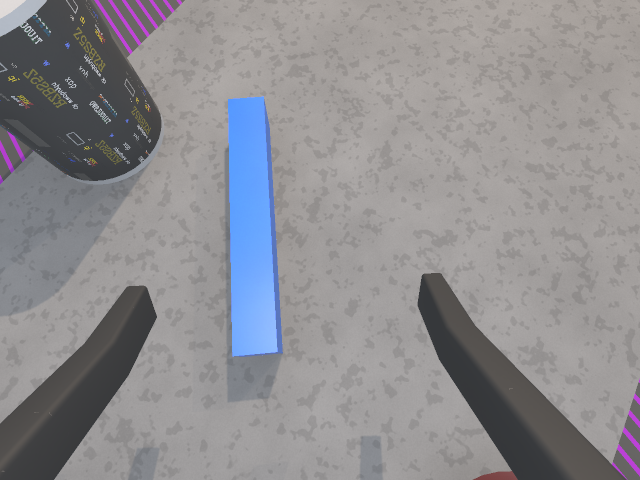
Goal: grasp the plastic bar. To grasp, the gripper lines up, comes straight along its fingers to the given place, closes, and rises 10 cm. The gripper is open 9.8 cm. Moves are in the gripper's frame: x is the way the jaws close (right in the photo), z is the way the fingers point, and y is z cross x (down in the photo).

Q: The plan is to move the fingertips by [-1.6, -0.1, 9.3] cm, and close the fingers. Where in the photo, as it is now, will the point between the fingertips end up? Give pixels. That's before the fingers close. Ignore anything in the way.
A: [265, 191]

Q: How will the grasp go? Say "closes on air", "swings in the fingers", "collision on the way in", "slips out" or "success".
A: success

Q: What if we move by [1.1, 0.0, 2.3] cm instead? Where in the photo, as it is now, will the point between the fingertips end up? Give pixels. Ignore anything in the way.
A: [316, 259]

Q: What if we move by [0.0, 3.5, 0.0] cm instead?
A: [292, 361]
